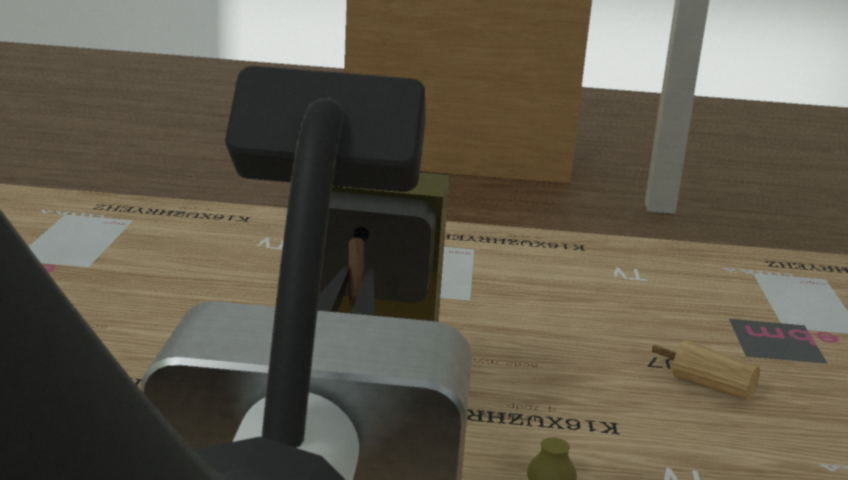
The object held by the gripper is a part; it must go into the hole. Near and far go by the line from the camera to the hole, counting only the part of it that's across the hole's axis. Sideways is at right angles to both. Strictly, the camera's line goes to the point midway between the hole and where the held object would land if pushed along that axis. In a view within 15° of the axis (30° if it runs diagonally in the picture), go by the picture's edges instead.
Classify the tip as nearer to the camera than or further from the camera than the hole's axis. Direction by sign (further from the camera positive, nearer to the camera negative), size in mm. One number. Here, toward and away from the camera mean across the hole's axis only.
-2

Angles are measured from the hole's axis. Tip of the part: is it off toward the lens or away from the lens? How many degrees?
Toward the lens, 10°

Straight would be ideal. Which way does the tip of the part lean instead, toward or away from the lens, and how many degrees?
Toward the lens, 10°

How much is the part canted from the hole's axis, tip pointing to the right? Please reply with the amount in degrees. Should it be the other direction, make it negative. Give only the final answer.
-15

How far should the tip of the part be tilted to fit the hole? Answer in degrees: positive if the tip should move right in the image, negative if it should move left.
+15°

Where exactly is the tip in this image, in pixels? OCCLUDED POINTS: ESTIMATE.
(356, 243)

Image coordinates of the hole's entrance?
(361, 234)

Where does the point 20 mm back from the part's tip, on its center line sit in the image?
(356, 266)

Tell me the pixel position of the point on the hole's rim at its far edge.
(358, 240)

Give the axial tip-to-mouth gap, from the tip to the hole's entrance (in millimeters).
18

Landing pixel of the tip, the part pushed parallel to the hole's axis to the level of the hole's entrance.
(362, 230)
